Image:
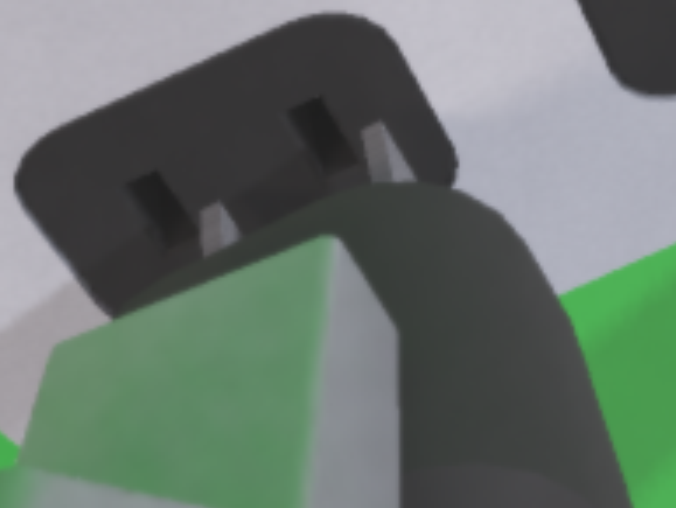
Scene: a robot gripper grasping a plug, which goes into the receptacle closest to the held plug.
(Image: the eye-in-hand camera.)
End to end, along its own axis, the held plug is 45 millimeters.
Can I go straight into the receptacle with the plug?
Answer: Not yet. Tilt the plug's rear end 3.3 deg right and 11.6 deg away from the camera, pivoting on its tip. Turn it 2.8 deg clockwise, as seen from its rear end. Move the plug 4.4 mm left. Then guide it straight in.

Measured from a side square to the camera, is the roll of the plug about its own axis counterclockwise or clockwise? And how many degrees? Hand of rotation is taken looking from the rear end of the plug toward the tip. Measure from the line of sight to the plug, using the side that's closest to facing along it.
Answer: counterclockwise, 20.4 deg

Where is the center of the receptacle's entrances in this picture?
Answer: (242, 178)

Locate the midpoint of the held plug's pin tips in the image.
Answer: (310, 195)

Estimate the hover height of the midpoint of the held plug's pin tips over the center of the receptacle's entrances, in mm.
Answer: 2.7 mm

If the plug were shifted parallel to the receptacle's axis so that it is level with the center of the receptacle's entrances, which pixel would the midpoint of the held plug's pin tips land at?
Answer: (303, 167)
